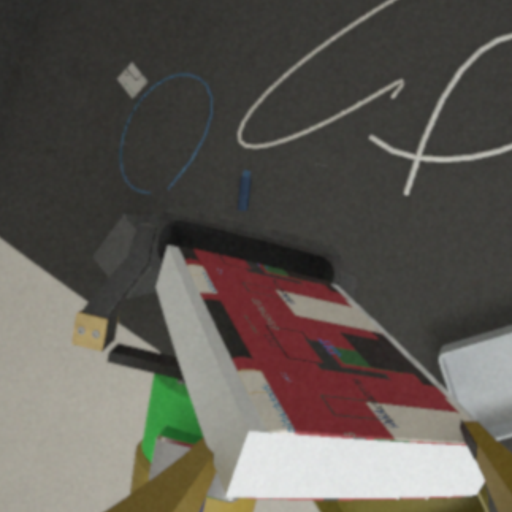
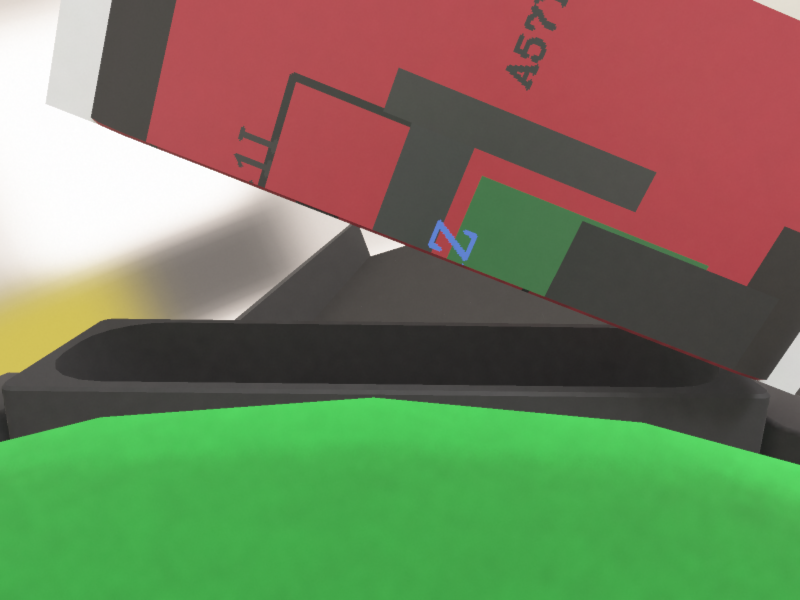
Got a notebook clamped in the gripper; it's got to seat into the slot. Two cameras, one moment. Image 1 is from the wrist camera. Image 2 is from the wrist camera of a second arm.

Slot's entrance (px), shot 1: (245, 260)
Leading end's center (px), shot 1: (252, 285)
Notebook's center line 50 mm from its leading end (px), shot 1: (289, 336)
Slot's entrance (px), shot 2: (389, 350)
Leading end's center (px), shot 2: (440, 234)
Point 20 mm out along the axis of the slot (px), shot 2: (391, 203)
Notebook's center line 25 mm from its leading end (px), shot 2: (531, 15)
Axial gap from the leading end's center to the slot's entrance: 17 mm
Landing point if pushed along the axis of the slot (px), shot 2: (435, 371)
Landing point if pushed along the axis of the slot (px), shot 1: (253, 278)
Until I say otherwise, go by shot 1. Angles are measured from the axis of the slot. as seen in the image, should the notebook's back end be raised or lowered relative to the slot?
it should be raised.
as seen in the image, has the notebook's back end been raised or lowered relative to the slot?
it's been lowered.
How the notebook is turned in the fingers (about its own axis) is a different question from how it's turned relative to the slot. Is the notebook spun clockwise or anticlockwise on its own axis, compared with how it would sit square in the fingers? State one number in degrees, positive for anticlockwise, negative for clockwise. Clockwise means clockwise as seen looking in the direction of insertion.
-24
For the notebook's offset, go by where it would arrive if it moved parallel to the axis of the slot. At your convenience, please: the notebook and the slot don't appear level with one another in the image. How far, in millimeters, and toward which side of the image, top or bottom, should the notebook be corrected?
Toward the top, 9 mm
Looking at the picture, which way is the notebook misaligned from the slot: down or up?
Down
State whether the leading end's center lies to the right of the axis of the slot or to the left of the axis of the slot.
Right
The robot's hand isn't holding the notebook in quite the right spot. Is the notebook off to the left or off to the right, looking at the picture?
It's off to the right.
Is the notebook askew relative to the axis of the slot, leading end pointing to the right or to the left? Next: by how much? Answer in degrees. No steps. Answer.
Left, 17°
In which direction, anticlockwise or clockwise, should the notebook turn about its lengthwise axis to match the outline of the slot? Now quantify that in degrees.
Anticlockwise, 4°
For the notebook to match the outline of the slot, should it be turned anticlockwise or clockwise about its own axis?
Anticlockwise
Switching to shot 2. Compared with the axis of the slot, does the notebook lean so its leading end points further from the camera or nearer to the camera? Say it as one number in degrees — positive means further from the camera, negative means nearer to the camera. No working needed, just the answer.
6
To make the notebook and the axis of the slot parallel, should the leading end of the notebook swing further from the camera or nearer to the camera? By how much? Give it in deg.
Nearer, 6°
